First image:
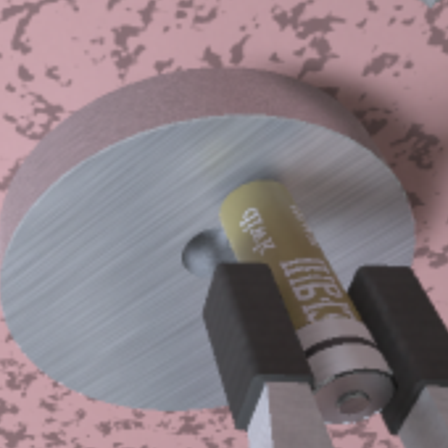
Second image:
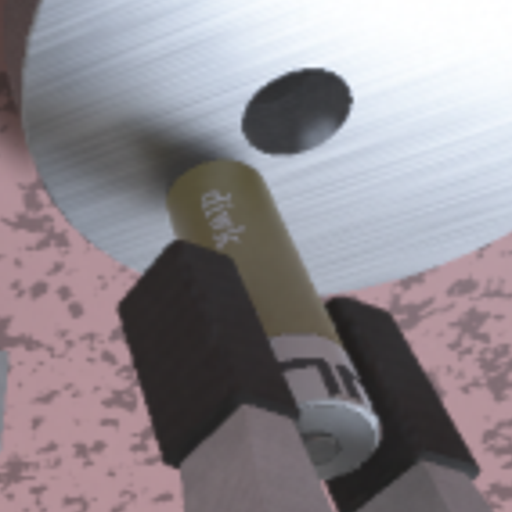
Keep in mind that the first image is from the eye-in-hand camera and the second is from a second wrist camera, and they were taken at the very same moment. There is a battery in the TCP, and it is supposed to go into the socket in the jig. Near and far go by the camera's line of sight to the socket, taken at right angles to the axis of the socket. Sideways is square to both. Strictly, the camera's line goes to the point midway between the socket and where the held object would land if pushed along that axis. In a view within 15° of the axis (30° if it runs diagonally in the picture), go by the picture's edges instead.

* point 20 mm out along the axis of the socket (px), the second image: (347, 195)
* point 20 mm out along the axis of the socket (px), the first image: (237, 318)
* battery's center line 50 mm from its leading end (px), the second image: (314, 444)
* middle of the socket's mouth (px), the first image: (216, 253)
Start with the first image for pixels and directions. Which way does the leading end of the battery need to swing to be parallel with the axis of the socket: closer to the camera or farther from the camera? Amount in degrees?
farther, 2 deg
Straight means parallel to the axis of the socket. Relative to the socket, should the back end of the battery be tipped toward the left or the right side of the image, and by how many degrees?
Toward the left side, 3 degrees
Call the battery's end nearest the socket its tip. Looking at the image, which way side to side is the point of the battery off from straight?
Left
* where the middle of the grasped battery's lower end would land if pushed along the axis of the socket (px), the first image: (250, 197)
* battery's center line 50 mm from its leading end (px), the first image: (351, 399)
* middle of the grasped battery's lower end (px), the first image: (254, 207)
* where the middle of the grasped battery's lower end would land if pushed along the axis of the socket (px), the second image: (209, 185)
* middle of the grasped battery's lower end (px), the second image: (215, 197)
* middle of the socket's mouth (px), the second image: (296, 113)
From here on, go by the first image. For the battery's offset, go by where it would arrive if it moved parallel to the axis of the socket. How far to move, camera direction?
12.1 mm away from the camera.
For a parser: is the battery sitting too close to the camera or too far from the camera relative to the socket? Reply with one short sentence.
It is too close to the camera.
